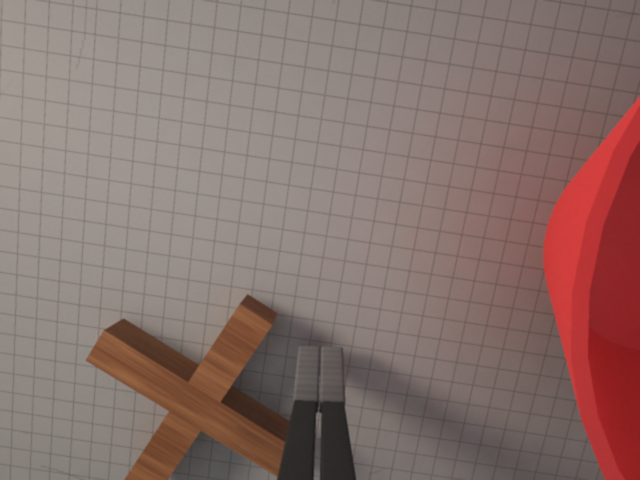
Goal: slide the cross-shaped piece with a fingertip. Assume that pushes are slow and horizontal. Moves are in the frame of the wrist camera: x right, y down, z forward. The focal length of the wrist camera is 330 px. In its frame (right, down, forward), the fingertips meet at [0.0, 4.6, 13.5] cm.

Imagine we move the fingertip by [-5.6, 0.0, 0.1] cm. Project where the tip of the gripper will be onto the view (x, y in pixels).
[183, 350]

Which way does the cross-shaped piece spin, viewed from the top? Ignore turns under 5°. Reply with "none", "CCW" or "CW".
CCW

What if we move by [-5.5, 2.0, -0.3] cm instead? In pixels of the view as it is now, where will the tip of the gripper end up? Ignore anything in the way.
[183, 404]
